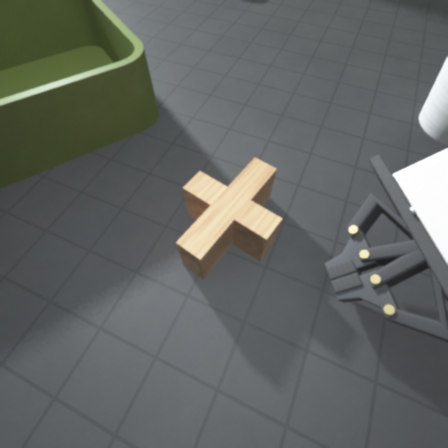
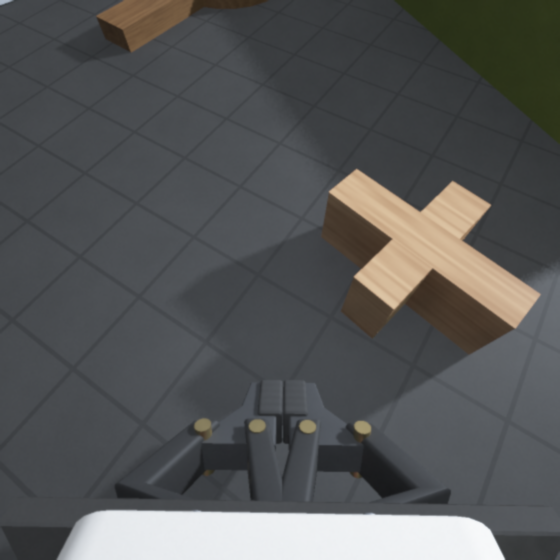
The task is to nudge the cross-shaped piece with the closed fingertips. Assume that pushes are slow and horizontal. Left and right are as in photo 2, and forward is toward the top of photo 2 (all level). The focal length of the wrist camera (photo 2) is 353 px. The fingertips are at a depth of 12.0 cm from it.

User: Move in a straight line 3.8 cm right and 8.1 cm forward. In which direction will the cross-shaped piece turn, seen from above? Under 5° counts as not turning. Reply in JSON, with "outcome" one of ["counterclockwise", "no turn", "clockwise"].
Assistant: {"outcome": "clockwise"}

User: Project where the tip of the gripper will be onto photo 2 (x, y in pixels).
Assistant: [367, 205]

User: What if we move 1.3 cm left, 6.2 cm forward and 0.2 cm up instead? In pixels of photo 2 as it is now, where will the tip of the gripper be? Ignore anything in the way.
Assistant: [250, 239]

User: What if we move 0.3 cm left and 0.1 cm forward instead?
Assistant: [272, 390]
